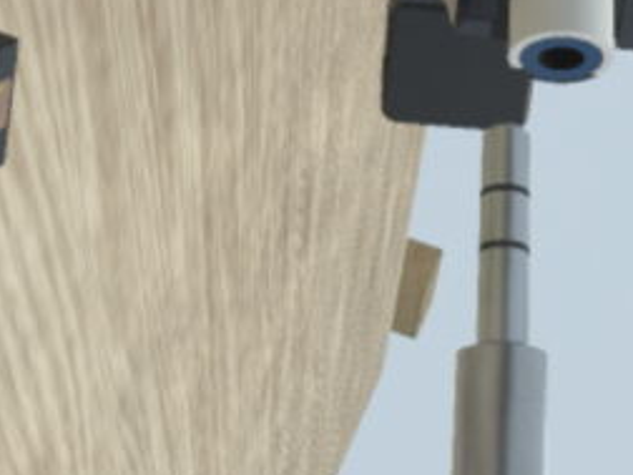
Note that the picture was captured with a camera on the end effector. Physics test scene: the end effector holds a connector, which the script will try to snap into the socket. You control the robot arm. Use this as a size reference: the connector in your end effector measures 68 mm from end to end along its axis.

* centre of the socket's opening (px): (561, 58)
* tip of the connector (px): (506, 130)
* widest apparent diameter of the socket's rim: 48 px
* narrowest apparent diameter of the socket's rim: 24 px
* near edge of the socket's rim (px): (562, 46)
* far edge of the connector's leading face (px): (506, 137)
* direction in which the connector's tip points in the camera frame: [0.02, -0.90, 0.44]
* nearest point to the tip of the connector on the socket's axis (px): (561, 132)
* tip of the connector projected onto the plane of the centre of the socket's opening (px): (508, 56)
